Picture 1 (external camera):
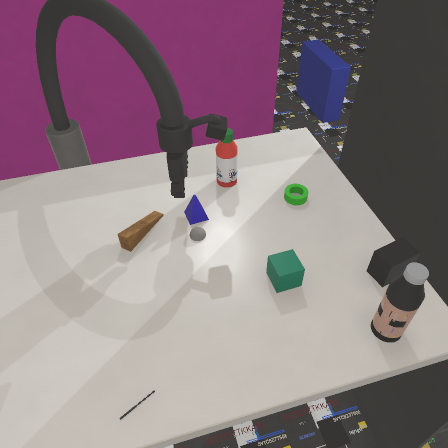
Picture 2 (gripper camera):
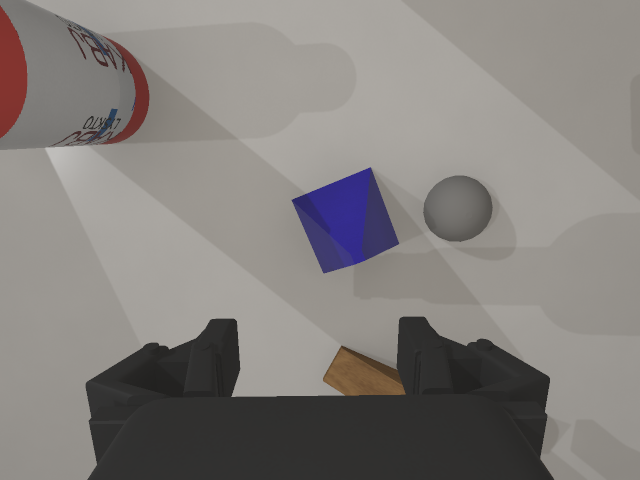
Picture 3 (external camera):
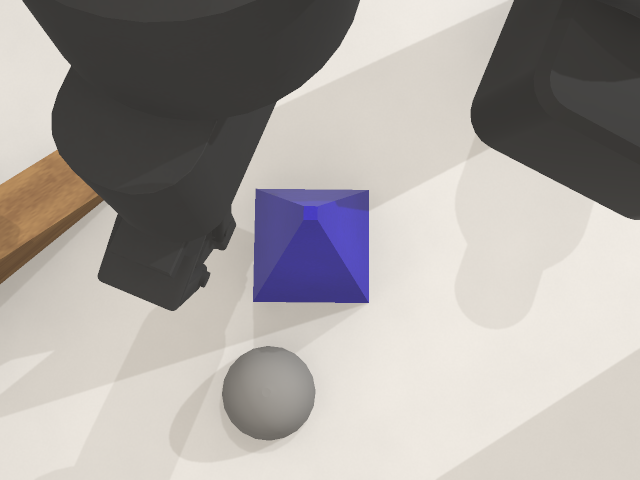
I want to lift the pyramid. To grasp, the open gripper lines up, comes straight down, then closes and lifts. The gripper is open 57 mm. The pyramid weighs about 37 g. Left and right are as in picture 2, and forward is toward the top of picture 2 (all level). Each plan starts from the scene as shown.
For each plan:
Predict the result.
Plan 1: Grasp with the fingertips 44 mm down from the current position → The fingers miss it, and close on air.
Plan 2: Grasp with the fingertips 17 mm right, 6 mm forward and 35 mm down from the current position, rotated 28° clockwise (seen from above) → A finger catches its edge, and pushes it aside.
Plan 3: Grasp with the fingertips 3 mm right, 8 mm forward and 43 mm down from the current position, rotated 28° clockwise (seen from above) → It slips out as the fingers close.
